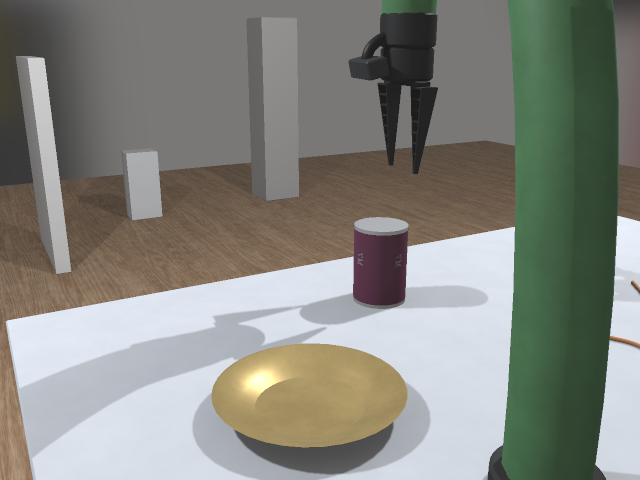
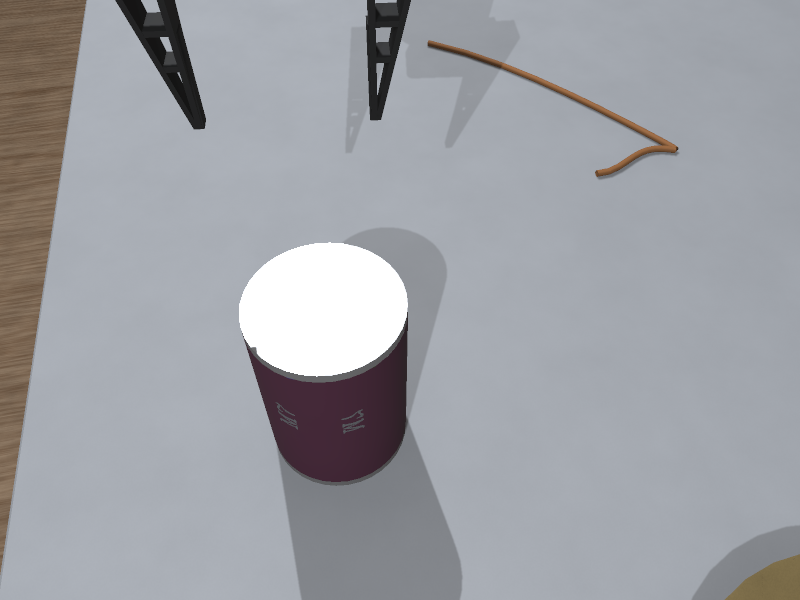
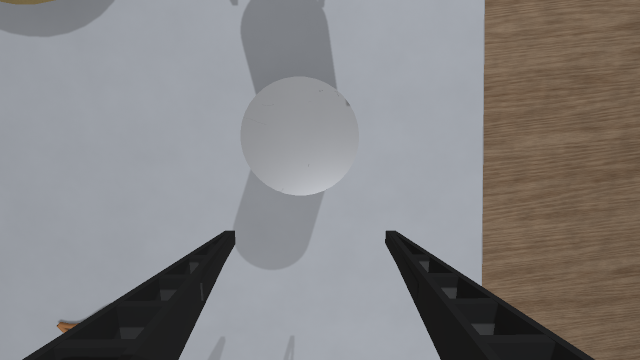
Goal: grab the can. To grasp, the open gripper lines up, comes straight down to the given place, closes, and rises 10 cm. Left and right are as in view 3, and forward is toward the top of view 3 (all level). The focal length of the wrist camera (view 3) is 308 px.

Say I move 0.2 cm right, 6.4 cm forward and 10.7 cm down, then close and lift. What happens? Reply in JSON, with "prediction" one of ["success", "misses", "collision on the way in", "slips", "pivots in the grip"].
{"prediction": "collision on the way in"}

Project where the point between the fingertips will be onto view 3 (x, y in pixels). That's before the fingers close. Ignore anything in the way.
(313, 92)

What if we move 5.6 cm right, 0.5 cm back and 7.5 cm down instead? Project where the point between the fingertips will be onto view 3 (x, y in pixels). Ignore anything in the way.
(394, 196)

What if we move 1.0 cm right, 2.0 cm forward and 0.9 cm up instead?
(336, 196)
